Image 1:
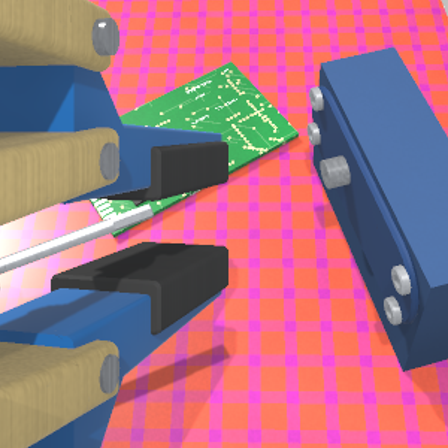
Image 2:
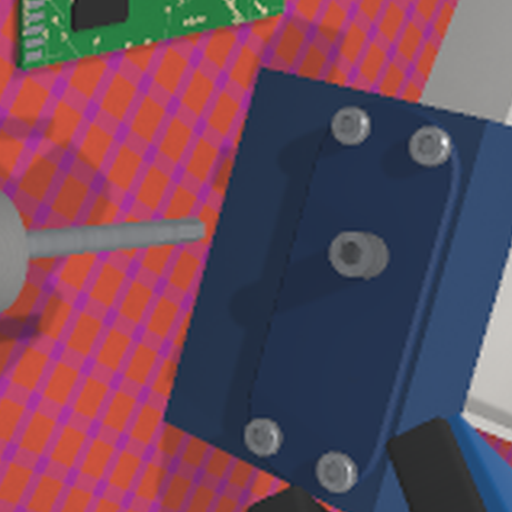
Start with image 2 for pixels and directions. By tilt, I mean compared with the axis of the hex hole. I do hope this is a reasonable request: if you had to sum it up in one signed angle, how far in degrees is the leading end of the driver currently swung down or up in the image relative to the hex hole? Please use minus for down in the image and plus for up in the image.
+8°
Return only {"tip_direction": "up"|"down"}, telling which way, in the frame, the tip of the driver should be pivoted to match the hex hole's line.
{"tip_direction": "down"}
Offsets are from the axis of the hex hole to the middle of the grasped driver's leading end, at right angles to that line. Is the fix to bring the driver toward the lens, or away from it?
Away from the lens, 1.4 mm.
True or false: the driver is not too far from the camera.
True
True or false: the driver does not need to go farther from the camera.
False
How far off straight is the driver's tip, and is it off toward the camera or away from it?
2°, toward the camera
